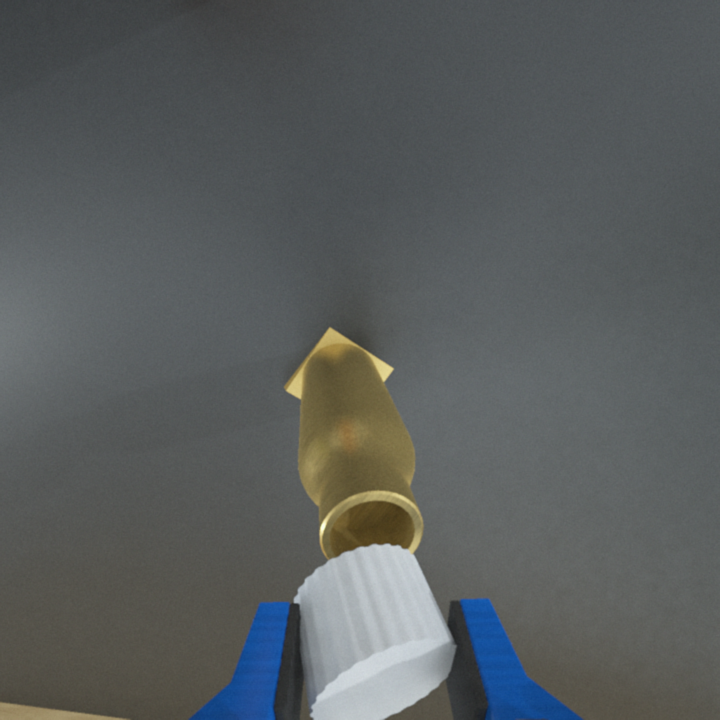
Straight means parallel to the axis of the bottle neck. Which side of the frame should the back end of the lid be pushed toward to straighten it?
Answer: Left
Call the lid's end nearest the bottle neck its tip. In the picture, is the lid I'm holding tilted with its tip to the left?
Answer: Yes
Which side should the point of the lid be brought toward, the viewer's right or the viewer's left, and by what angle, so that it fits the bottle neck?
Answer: The viewer's right, 9°
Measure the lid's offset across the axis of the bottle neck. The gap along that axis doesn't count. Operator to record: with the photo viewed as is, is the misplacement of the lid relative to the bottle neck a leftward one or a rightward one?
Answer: Leftward
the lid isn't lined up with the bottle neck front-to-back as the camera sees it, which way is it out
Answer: back, away from the camera
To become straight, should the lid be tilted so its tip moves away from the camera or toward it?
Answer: It should be tilted so its tip moves away from the camera.
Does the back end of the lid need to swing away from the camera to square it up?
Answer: No
